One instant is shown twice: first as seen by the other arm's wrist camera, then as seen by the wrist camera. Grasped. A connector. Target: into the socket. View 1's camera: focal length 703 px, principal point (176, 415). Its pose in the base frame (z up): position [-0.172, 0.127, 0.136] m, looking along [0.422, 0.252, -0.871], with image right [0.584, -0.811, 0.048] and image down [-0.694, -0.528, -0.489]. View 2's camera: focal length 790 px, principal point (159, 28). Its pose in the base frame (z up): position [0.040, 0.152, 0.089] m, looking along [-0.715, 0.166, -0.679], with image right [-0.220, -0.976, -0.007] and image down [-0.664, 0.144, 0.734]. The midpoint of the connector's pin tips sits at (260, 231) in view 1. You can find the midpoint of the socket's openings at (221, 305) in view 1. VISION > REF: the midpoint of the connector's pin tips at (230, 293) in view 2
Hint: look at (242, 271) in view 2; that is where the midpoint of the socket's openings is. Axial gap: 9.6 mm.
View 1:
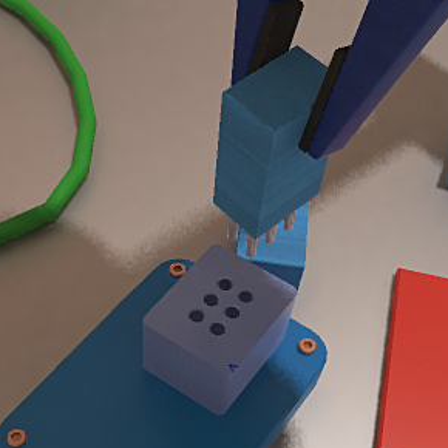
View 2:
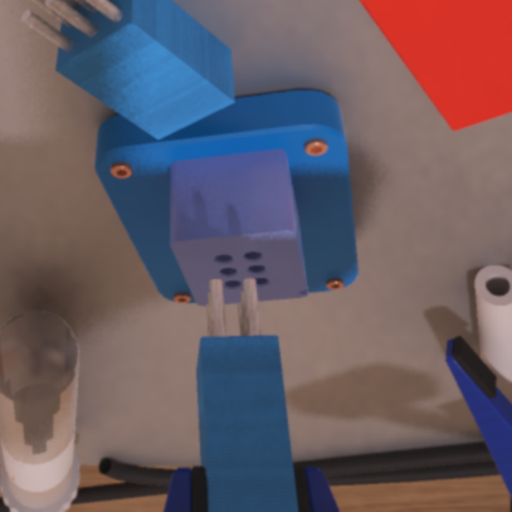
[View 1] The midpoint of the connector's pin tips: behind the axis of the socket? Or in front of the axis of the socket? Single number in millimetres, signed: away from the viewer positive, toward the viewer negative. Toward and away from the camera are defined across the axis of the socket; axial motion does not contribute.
11.9
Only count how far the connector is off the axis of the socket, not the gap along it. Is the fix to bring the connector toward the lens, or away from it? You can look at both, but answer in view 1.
Toward the lens, 11.9 mm.
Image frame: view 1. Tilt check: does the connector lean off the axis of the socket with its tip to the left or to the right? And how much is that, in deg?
Right, 1°
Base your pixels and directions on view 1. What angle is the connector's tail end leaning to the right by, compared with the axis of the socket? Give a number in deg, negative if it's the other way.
-1
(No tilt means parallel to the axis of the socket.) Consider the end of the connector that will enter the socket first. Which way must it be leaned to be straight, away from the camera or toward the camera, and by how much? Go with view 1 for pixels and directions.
Toward the camera, 4°
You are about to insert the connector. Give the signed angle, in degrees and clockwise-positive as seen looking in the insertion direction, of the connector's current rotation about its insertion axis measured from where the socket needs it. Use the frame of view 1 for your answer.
+13°
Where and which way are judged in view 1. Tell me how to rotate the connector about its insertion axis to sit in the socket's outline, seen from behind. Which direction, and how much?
Counterclockwise, 13 degrees
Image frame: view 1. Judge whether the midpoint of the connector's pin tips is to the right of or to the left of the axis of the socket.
Right
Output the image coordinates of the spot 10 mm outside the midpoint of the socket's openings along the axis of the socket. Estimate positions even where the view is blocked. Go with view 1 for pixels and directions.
(227, 272)
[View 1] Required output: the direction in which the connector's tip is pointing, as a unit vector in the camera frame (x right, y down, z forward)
[-0.01, 0.42, 0.91]
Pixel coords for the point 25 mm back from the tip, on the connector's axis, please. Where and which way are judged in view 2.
(244, 472)
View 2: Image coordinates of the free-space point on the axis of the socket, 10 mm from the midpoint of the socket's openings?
(246, 326)
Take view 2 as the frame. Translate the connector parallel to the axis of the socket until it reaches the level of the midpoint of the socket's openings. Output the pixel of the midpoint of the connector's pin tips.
(227, 237)
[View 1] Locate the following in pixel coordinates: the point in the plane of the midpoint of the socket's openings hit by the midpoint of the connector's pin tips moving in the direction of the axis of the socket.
(253, 265)
